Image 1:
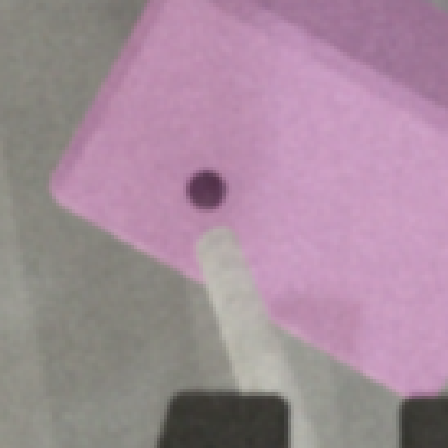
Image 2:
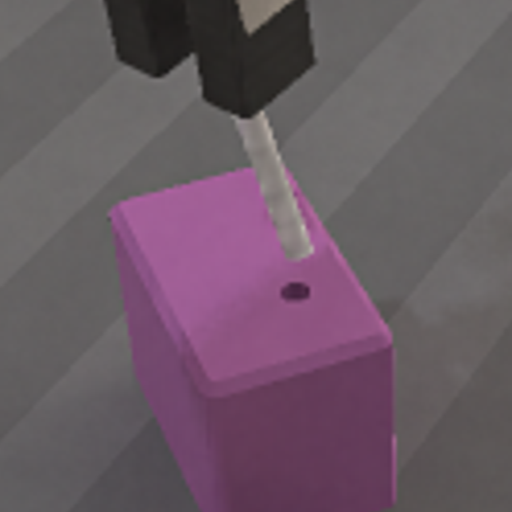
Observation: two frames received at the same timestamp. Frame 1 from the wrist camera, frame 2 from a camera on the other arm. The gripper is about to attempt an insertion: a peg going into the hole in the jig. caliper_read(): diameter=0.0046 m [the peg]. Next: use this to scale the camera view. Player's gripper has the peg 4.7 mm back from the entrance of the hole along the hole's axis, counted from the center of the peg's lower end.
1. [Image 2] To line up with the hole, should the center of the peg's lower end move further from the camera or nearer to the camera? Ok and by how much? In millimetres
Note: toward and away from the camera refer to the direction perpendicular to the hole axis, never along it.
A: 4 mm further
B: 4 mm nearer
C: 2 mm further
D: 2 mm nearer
B
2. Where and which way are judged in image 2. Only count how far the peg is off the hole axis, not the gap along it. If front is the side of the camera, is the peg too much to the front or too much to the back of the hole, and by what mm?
Too much to the back, 4 mm.
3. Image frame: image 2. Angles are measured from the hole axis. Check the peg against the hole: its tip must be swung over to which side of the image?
Left
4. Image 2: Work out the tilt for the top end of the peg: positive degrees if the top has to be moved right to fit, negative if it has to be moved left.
+14.5°
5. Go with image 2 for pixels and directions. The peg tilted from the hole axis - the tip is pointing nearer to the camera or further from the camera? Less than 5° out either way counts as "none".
Nearer
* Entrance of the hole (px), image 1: [206, 190]
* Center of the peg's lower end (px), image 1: [217, 247]
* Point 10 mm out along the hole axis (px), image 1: [192, 243]
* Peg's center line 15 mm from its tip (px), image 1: [251, 341]
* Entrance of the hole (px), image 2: [295, 292]
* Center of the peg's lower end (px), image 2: [299, 253]
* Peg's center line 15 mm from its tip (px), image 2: [270, 172]
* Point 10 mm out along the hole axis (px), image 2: [291, 245]
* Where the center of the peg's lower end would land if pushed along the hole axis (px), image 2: [300, 275]
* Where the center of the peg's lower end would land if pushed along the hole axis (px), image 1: [223, 222]
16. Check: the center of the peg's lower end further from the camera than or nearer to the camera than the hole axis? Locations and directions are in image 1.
Further
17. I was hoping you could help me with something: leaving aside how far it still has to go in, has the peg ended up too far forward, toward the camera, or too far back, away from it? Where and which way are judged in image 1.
back
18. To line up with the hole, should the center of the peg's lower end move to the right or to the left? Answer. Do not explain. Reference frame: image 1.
Left
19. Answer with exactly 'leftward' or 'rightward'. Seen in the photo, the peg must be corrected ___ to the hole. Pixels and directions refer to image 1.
leftward
